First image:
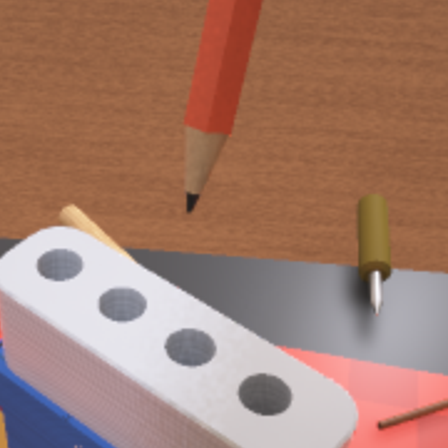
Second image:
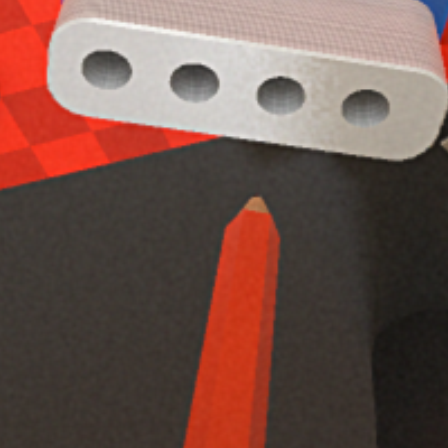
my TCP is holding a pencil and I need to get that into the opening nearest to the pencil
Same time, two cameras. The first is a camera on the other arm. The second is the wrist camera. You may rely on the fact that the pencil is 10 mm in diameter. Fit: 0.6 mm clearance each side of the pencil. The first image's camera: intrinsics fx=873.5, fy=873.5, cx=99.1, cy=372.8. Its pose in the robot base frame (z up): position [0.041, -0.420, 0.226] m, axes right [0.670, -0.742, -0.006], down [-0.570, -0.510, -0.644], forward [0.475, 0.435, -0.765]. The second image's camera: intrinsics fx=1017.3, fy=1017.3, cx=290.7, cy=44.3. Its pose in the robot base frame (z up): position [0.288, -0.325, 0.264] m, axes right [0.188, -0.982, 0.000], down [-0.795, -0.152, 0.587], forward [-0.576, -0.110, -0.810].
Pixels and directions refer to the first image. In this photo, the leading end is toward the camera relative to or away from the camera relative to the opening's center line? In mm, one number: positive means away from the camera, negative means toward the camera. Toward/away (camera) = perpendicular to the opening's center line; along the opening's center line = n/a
4
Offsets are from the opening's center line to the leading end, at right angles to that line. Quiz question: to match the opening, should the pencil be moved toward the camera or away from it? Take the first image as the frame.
Toward it
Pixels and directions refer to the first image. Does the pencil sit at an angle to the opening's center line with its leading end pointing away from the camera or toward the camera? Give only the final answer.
toward
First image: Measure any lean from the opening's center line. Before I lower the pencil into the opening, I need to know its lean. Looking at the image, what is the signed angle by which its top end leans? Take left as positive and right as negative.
-7°
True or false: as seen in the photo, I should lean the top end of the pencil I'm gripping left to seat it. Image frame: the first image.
True
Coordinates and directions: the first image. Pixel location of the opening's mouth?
(190, 347)
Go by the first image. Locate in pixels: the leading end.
(189, 212)
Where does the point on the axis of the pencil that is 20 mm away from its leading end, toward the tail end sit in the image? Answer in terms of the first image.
(212, 106)
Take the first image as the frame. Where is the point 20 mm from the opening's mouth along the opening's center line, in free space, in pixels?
(197, 279)
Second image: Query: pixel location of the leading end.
(257, 195)
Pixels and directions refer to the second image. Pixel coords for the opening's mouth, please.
(280, 96)
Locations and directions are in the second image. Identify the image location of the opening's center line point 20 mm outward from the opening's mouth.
(280, 156)
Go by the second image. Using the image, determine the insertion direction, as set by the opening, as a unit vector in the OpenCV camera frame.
[0.00, -0.59, 0.81]
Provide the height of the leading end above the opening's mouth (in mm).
34
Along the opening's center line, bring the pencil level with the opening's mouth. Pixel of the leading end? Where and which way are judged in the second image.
(261, 88)
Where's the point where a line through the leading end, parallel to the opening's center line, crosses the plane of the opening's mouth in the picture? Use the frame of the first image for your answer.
(177, 333)
